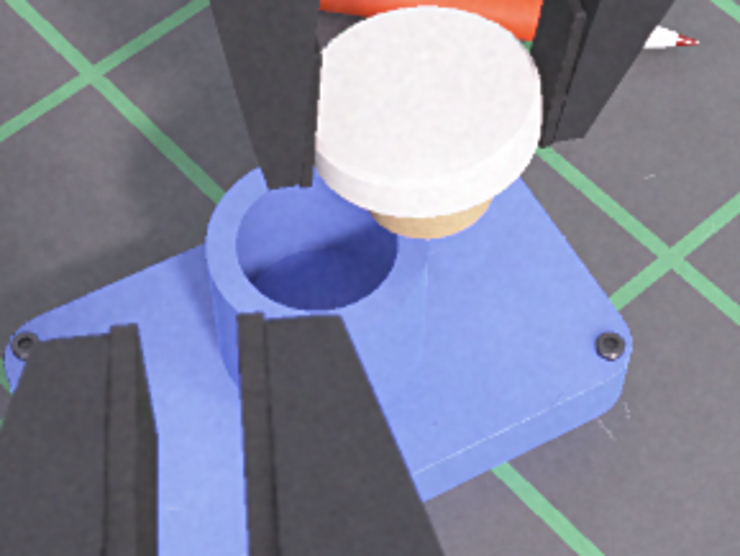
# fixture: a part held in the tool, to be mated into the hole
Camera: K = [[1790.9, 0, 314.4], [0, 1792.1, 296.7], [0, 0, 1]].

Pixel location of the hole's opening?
(317, 242)
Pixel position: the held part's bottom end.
(428, 186)
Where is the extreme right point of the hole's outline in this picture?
(398, 242)
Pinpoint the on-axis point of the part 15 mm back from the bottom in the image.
(422, 126)
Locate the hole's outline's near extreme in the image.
(315, 311)
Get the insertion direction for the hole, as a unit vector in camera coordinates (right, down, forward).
[0.03, 0.53, 0.85]
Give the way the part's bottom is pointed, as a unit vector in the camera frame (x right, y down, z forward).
[0.11, 0.57, 0.81]
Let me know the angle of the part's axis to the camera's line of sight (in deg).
39
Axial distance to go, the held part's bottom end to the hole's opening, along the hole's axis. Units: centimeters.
1.1 cm
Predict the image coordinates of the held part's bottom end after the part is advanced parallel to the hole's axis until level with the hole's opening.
(426, 223)
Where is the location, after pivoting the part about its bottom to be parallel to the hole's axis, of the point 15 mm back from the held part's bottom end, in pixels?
(430, 129)
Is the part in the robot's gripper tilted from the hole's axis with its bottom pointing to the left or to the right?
Right
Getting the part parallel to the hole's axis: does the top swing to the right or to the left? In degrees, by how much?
5° right
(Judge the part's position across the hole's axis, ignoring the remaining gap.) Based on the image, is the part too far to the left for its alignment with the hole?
No
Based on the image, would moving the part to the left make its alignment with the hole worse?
No
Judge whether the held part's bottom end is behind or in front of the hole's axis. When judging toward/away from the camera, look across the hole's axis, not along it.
Behind
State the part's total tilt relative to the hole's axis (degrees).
6
